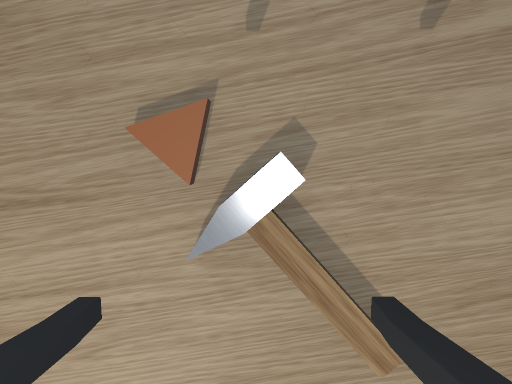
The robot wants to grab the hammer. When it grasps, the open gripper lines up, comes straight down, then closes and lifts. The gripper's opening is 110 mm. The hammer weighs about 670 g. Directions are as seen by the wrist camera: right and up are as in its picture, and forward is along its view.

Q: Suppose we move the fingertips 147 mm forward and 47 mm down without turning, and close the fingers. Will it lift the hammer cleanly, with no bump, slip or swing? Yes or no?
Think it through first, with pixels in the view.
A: Open fingertips: (182, 300) and (309, 300)
Their height above the table: 13 mm
Way in: a finger hits the hammer at (321, 299).
Answer: No
